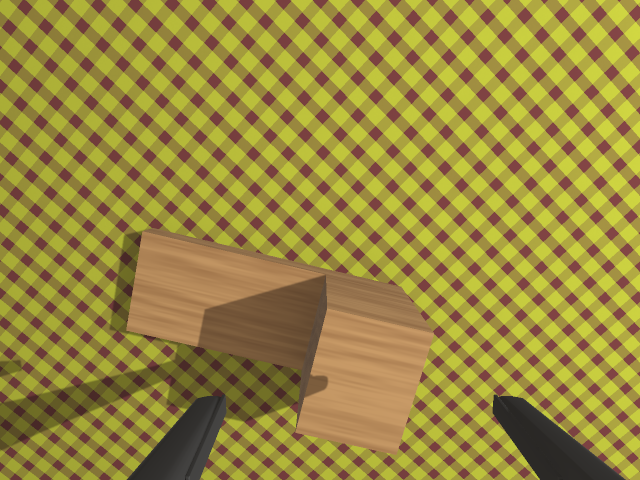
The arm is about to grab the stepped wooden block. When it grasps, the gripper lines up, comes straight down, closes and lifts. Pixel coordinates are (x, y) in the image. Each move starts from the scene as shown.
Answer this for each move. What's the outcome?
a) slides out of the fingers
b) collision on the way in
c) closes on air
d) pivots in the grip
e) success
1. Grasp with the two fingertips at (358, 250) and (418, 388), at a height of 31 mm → a
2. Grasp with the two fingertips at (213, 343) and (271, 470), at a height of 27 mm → c
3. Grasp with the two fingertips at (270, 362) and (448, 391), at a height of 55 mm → e
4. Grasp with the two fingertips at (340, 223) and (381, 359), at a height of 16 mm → b
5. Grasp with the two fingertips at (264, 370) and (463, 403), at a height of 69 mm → c
